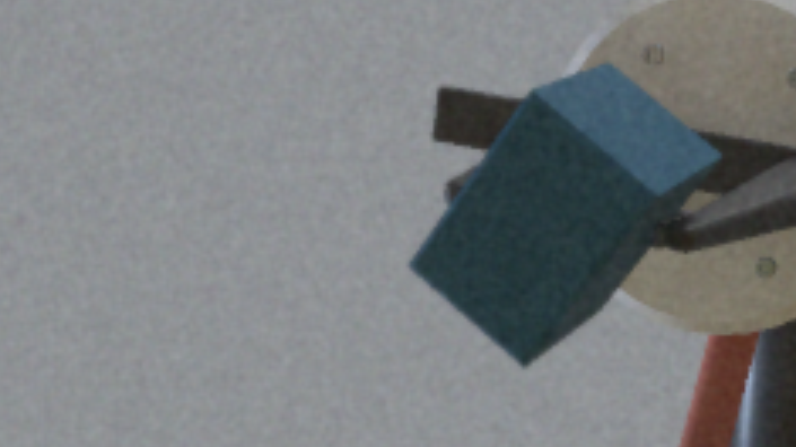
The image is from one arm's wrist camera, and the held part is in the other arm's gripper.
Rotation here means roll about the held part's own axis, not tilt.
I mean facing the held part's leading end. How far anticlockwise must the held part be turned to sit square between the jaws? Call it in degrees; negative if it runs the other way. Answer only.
30
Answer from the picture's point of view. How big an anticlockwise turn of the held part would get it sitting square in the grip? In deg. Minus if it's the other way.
30
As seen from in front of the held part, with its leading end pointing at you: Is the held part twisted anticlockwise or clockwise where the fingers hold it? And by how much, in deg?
clockwise, 30 degrees
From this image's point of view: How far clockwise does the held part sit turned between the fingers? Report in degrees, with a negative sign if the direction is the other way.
30
